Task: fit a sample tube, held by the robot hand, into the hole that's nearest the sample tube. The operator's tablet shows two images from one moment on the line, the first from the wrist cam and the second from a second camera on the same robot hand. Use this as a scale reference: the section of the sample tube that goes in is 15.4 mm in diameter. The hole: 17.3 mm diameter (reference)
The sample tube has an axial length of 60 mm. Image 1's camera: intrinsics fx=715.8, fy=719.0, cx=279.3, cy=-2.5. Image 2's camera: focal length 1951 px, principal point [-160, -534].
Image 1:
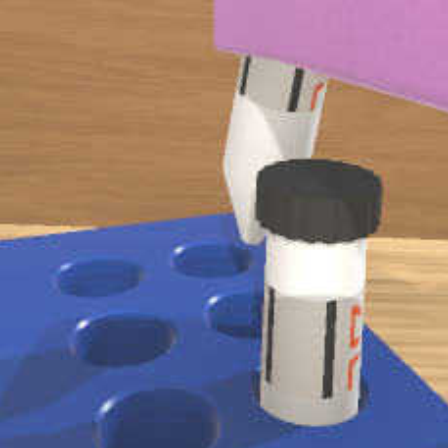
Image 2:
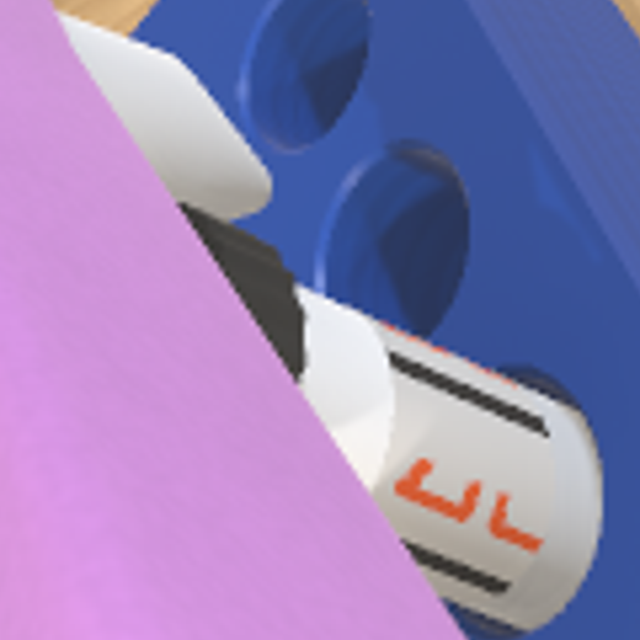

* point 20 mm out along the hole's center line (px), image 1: [256, 207]
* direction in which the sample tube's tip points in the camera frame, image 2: [0.77, 0.41, 0.49]
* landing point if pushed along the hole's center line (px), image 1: [248, 311]

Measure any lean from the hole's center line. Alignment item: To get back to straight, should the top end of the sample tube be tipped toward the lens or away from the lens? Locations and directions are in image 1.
The top end should be tipped 11° away from the lens.

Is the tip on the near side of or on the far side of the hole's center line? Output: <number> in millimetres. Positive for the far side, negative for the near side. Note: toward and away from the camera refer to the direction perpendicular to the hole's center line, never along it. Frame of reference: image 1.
0.2
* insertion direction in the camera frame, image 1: [-0.04, 1.00, 0.07]
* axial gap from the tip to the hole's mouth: 14.0 mm
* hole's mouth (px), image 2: [389, 248]
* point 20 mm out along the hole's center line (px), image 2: [202, 161]
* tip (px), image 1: [251, 238]
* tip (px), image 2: [253, 188]
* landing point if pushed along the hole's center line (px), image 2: [382, 248]
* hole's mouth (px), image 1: [252, 312]
